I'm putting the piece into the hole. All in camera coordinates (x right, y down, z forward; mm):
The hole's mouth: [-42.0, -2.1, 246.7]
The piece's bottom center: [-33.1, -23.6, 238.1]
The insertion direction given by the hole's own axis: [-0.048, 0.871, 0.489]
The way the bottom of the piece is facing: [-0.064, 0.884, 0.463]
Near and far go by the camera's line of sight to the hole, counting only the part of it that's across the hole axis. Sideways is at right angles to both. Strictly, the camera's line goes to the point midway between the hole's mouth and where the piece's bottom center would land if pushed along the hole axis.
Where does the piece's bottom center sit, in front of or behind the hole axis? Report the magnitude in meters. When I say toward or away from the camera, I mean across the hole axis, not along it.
behind, 0.0018 m

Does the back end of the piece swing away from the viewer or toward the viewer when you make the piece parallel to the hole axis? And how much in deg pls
toward, 1.6°

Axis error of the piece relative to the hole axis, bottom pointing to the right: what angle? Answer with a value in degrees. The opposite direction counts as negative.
-1.2

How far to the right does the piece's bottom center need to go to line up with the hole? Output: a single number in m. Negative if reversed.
-0.0082
